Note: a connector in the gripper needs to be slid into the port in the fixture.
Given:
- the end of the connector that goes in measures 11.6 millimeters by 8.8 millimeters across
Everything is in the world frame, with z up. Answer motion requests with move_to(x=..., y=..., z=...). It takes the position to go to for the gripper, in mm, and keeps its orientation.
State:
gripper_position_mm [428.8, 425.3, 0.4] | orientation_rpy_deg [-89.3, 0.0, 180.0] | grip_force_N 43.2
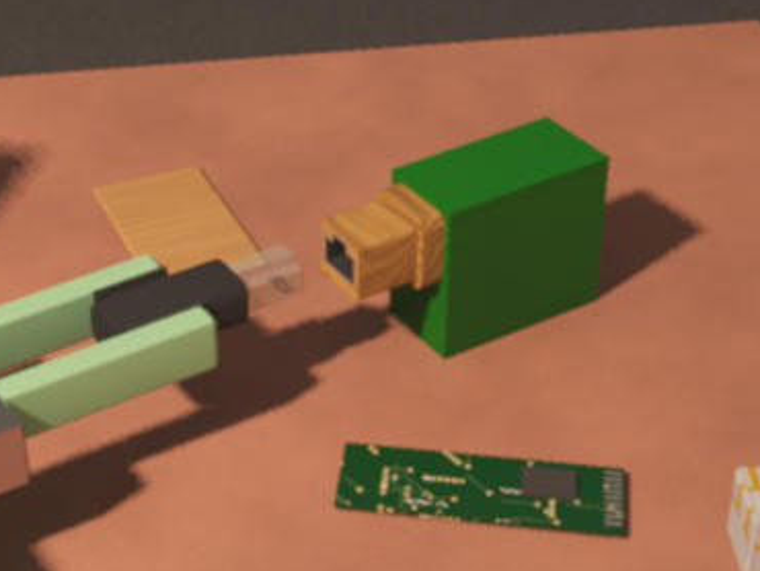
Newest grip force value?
43.2 N
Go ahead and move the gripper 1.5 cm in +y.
move_to(x=428.8, y=440.3, z=0.4)
